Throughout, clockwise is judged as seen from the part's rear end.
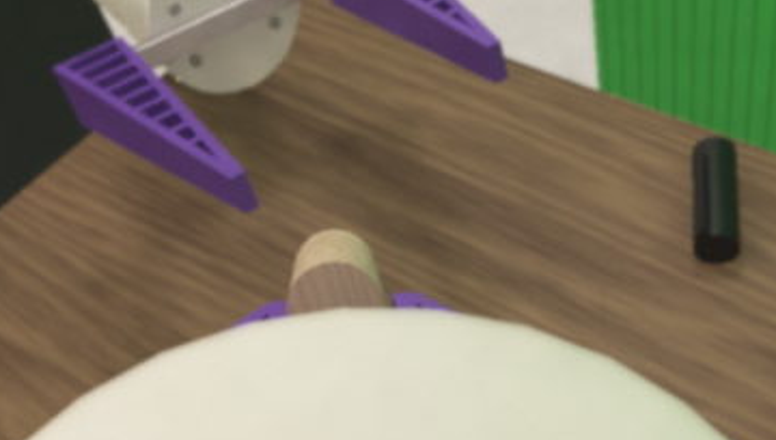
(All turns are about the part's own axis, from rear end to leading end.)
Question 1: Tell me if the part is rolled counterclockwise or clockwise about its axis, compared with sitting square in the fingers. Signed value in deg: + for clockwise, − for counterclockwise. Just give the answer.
-14

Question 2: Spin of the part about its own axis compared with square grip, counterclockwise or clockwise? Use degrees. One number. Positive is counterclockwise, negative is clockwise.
14

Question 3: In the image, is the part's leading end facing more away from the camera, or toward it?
away
